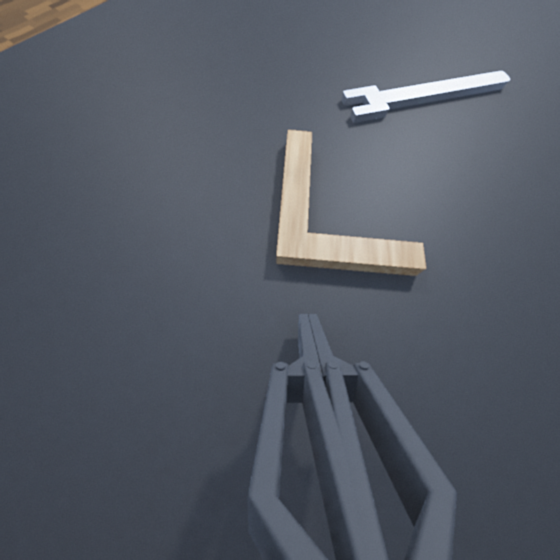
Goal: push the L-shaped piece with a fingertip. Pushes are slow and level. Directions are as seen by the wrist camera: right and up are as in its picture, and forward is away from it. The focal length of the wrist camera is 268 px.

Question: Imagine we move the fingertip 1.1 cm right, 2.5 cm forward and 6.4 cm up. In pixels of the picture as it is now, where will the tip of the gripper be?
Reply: (318, 236)

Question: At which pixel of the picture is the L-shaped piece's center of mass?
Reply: (321, 217)

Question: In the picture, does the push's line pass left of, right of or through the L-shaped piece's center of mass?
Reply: Through it

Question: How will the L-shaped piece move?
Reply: It slides along with almost no turn.

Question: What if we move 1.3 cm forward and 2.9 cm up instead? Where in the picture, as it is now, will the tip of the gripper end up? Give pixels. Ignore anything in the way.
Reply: (305, 282)
